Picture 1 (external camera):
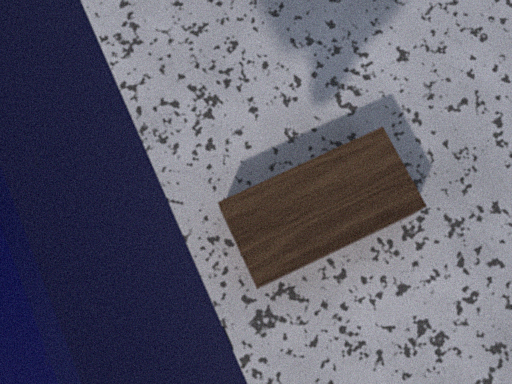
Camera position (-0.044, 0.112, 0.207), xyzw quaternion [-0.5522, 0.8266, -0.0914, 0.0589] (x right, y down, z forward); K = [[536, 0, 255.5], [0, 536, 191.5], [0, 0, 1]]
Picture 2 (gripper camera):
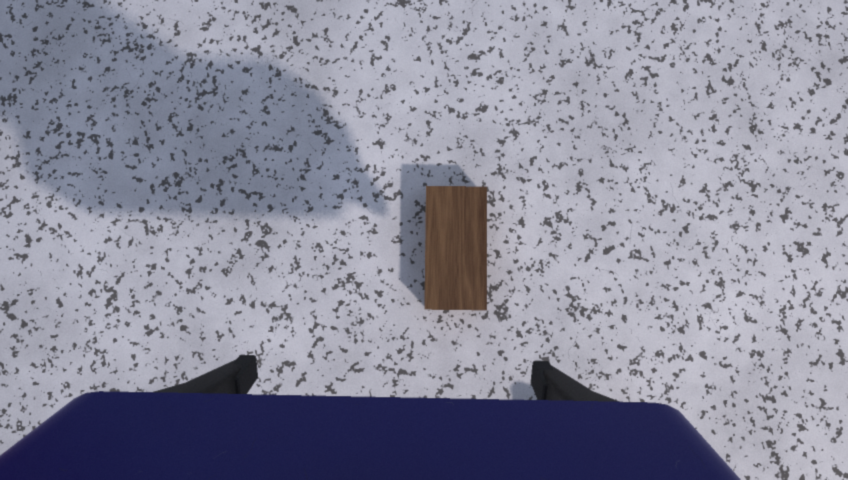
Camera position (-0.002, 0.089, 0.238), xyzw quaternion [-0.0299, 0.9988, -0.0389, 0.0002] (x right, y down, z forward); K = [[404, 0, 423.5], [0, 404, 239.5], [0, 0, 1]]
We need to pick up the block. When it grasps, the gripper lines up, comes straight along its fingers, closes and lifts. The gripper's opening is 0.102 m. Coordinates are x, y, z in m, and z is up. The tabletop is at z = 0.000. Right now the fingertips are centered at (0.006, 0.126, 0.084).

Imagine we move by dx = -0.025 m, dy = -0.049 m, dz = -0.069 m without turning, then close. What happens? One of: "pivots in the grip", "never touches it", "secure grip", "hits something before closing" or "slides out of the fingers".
secure grip

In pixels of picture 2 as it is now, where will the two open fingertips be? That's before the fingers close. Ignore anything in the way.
(362, 250) and (546, 254)

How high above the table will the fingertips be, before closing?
0.014 m
